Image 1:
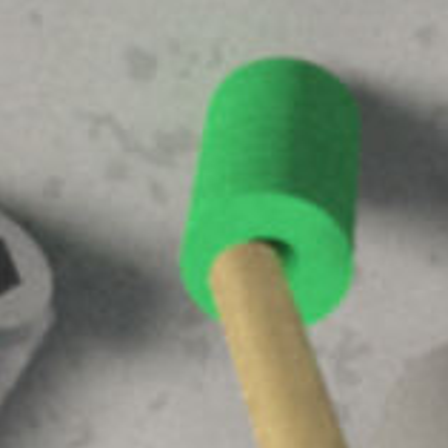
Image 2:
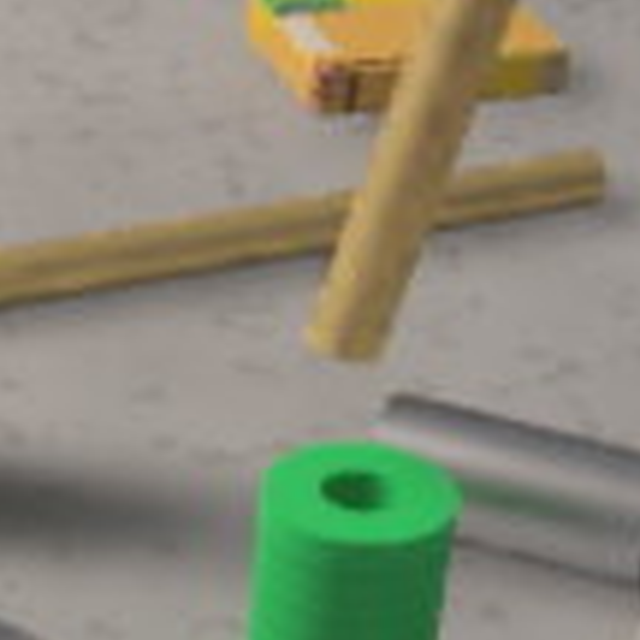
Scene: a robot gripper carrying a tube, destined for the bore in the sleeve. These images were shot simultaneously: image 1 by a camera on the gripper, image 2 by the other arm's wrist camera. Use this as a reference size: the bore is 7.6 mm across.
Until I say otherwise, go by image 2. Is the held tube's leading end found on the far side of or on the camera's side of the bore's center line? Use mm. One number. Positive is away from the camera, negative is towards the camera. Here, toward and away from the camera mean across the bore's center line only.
6.7
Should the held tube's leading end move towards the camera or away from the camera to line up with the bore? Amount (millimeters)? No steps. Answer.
6.7 mm towards
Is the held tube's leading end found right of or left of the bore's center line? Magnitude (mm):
3.1 mm left
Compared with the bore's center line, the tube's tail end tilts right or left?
Right
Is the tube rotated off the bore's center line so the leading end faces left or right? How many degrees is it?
13.8° left
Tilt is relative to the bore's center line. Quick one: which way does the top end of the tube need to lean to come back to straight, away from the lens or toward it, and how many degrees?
Toward the lens, 6.6°
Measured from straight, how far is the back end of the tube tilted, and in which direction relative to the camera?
6.6°, away from the camera
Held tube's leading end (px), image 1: x=246, y=273
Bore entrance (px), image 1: x=267, y=265
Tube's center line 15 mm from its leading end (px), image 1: x=275, y=362
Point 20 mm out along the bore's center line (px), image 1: x=252, y=389
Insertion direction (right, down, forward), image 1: [-0.03, -0.48, 0.88]
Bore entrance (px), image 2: x=359, y=490
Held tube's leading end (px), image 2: x=343, y=346
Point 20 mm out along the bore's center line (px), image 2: x=383, y=296
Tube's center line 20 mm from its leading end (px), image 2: x=419, y=143
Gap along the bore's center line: 11.2 mm
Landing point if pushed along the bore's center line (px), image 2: x=331, y=452
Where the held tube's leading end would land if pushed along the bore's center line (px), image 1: x=254, y=208
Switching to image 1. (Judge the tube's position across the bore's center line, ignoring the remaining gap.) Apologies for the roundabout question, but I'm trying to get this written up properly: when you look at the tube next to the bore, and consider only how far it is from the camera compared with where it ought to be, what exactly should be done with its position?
Move it farther from the camera
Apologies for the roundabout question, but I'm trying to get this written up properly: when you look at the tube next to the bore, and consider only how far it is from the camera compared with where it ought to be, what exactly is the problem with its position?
It's too close to the camera
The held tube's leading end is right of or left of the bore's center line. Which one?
Left
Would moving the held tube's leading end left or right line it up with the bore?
Right
